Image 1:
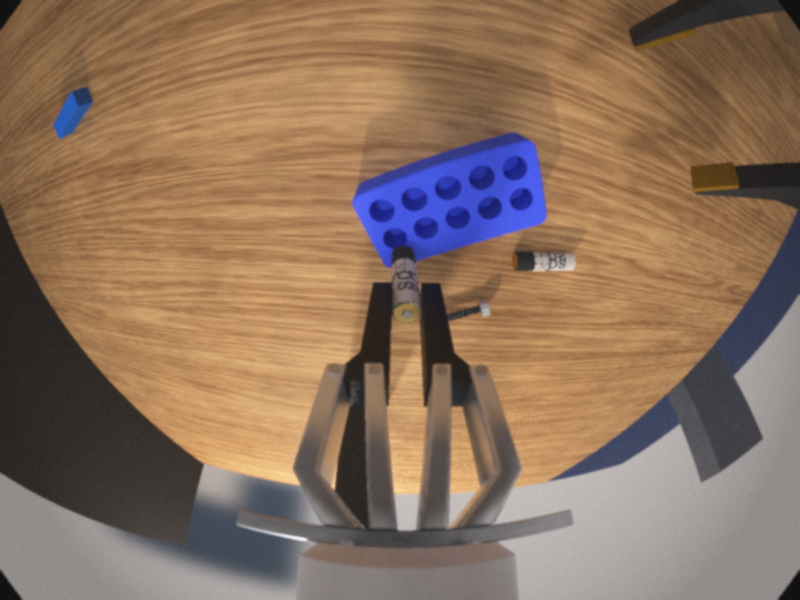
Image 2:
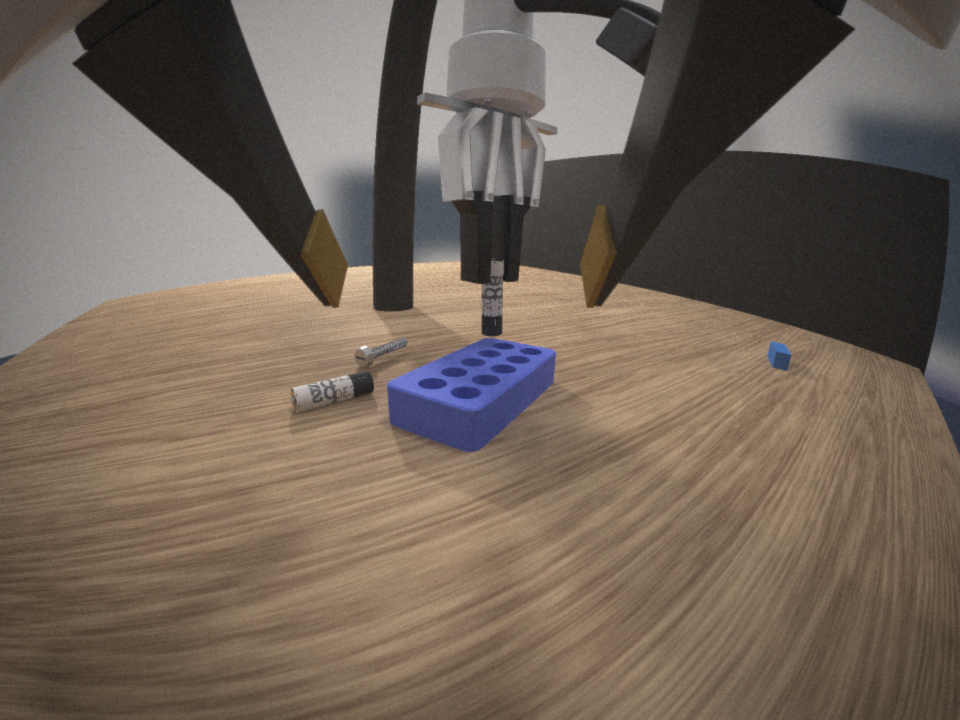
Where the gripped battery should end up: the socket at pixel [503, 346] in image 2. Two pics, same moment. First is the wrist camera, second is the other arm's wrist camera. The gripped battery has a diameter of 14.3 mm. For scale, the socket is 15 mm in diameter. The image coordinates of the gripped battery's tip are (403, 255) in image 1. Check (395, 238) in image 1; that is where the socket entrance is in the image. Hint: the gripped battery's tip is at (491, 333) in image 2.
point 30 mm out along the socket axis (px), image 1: (393, 267)
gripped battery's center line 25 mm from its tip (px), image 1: (404, 280)
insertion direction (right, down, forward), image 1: [0.01, -0.67, 0.74]
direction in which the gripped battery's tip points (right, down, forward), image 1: [-0.03, -0.67, 0.74]
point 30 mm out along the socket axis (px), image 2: (505, 302)
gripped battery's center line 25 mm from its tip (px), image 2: (492, 297)
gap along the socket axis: 8 mm
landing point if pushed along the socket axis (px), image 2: (491, 344)
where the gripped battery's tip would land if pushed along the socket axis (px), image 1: (403, 248)
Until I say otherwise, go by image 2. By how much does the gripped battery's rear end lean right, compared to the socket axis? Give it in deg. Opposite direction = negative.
-2
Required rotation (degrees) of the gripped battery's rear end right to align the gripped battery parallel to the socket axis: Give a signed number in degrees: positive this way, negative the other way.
2
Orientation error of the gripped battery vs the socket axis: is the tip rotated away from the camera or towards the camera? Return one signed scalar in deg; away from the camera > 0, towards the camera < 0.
2
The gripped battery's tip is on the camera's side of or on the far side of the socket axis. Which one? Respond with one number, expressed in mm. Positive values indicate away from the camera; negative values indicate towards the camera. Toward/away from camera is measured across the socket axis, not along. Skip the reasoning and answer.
2
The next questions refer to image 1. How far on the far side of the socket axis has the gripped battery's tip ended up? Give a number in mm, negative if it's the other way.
7
